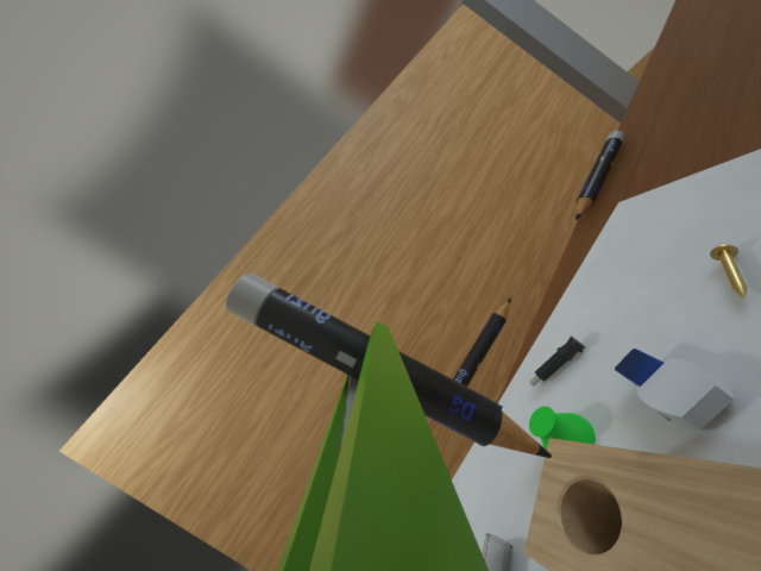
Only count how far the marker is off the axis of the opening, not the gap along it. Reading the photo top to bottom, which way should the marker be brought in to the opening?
Toward the bottom

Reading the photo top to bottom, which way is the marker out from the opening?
Toward the top

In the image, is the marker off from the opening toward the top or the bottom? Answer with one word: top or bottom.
top

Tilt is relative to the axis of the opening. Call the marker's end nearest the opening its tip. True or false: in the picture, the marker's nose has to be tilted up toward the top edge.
False

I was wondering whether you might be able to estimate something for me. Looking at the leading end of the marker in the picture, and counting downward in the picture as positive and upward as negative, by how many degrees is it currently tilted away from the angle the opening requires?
-6°

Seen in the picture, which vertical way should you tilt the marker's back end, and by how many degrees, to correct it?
Up, 6°

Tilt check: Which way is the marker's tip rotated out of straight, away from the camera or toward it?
The tip is rotated 5° toward the camera.

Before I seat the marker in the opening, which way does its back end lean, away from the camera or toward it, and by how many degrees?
Away from the camera, by 5 degrees.

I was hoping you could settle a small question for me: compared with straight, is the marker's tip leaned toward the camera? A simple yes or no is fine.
Yes

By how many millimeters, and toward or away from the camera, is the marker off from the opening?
4 mm away from the camera.

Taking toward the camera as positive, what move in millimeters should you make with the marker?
4 mm

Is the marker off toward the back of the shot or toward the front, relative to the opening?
Toward the back
